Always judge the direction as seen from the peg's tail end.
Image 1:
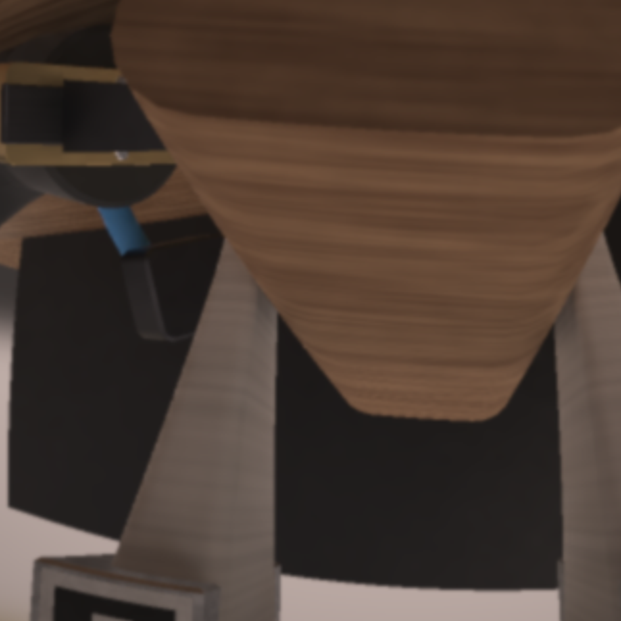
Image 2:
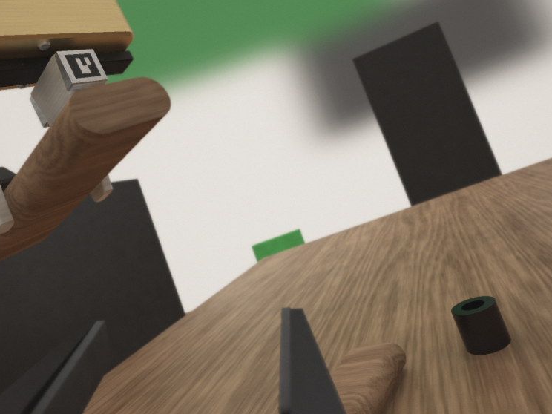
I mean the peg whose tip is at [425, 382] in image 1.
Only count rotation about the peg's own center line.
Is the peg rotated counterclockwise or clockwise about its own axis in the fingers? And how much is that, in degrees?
clockwise, 5 deg
